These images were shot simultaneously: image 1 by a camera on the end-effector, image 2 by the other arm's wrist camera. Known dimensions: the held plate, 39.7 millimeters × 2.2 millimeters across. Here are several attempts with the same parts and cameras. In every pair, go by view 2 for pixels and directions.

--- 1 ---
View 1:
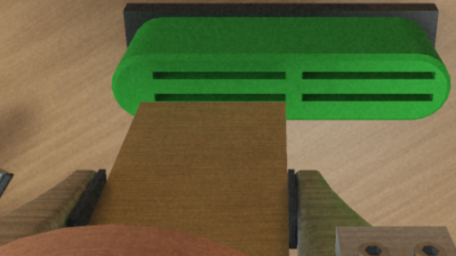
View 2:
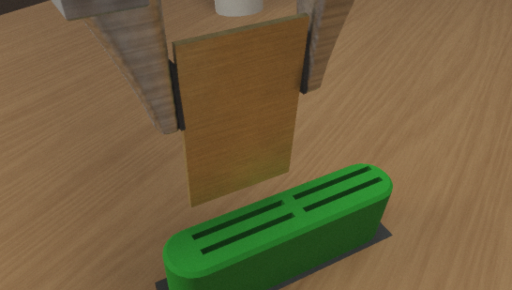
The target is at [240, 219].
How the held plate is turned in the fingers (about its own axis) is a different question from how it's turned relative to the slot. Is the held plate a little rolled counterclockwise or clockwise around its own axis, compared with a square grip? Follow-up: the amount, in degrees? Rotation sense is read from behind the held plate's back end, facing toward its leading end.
0°
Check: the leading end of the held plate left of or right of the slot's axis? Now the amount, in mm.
0.0 mm
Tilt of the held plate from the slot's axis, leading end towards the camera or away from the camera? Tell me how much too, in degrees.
0°
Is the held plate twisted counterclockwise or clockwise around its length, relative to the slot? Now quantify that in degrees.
0°
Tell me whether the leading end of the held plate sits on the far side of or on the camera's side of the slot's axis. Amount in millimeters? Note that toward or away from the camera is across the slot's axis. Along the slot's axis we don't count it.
0.0 mm
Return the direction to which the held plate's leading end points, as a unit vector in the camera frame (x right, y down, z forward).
[-0.05, 0.64, 0.76]
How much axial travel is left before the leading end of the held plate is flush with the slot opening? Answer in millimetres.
17.4 mm

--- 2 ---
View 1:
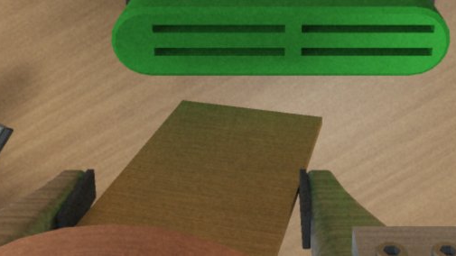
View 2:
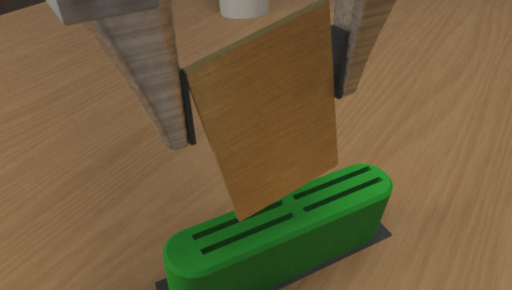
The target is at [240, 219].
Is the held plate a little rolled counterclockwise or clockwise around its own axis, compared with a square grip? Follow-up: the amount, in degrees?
0°
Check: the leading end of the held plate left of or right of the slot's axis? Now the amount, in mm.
16.8 mm right
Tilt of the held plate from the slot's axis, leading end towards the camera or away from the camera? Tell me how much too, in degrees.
5° away
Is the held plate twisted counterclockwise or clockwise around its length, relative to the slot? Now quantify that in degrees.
0°
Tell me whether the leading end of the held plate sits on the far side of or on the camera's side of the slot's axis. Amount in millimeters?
6.3 mm to the camera's side
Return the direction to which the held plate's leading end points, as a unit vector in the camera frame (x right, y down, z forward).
[0.18, 0.57, 0.80]
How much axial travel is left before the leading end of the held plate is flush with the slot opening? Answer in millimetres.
23.7 mm

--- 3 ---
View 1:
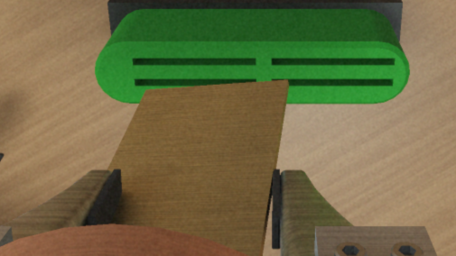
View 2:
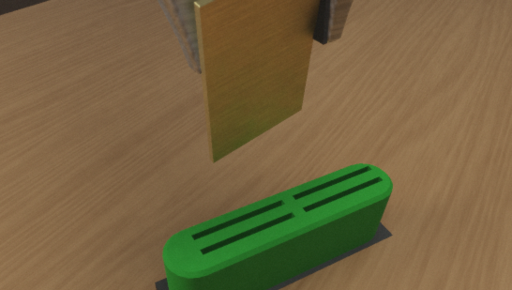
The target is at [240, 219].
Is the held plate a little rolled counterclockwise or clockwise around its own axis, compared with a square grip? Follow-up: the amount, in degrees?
10° counterclockwise
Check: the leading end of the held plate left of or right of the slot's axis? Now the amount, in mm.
5.1 mm right
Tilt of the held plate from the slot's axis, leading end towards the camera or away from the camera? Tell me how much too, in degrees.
12° away
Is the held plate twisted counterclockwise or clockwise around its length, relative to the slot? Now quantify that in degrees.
9° counterclockwise
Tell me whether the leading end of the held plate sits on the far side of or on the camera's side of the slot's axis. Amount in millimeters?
12.3 mm to the far side
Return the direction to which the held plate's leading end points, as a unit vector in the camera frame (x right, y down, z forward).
[-0.04, 0.47, 0.88]
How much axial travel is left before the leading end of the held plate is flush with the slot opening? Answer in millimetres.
32.1 mm

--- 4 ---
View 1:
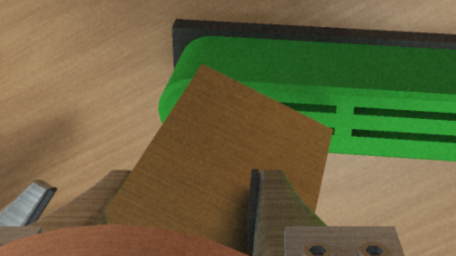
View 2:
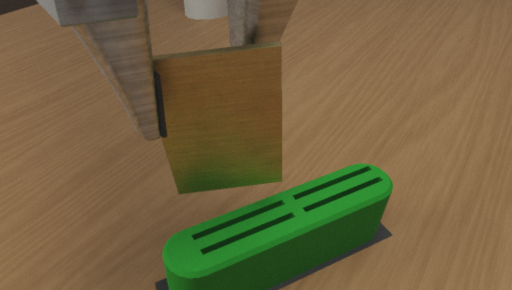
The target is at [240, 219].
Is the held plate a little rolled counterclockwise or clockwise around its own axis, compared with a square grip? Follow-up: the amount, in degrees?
24° clockwise
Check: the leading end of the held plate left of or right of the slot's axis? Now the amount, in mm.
3.7 mm left
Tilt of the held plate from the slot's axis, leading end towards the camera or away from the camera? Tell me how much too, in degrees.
6° away
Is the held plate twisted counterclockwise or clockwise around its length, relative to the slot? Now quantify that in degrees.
23° clockwise
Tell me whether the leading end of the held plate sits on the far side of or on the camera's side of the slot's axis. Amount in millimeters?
7.6 mm to the far side
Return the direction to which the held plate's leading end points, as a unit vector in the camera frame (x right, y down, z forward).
[0.04, 0.56, 0.83]
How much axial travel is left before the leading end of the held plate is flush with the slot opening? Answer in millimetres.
10.4 mm

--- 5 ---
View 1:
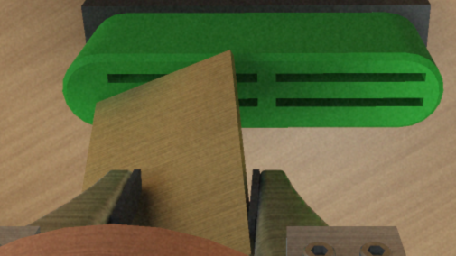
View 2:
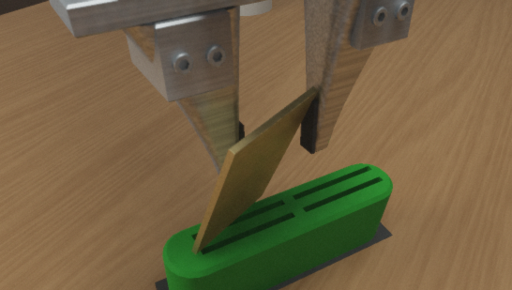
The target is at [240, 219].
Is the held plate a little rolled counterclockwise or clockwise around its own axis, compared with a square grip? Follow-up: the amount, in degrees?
22° counterclockwise
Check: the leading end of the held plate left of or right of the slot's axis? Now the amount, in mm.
4.3 mm left
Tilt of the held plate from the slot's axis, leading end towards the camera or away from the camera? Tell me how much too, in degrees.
10° away
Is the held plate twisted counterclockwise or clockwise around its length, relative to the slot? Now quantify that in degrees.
23° counterclockwise
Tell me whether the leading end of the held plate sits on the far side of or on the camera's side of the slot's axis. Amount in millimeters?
2.1 mm to the camera's side
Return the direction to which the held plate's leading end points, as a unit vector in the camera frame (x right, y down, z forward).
[-0.29, 0.49, 0.82]
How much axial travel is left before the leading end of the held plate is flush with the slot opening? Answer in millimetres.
0.8 mm
